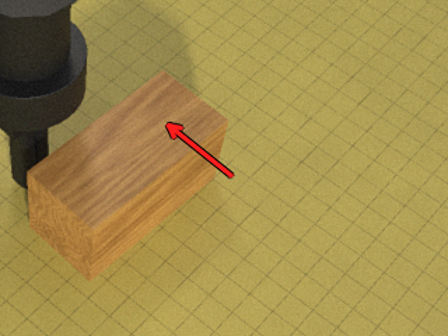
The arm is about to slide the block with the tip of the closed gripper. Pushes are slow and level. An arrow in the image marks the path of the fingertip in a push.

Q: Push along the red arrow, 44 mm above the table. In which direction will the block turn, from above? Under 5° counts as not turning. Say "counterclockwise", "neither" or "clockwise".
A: counterclockwise
